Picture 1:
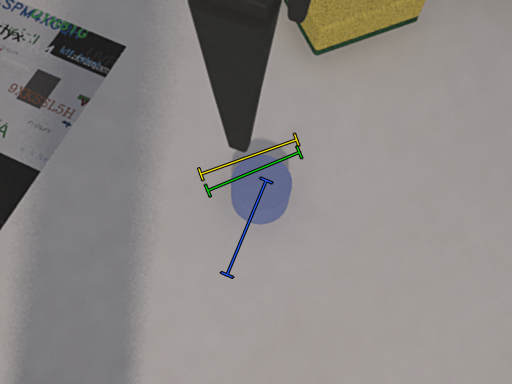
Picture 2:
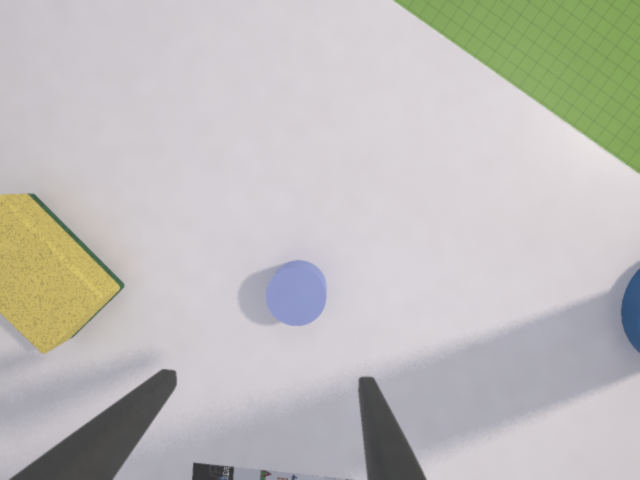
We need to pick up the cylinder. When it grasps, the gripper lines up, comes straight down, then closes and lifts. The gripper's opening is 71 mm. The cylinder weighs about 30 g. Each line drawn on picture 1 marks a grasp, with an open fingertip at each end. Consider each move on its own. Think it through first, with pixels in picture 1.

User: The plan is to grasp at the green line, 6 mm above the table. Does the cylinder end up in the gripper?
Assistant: Open fingertips: (207, 190) and (299, 152)
Way in: clear.
The fingers overlap it by 20 mm from their tips.
They meet a corner or a slope.
That's too steep for friction to hold.
Answer: No

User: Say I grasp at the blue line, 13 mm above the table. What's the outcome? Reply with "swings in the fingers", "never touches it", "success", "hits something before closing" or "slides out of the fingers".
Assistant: Open fingertips: (226, 274) and (266, 180)
Way in: a finger hits the cylinder at (264, 165).
Answer: hits something before closing
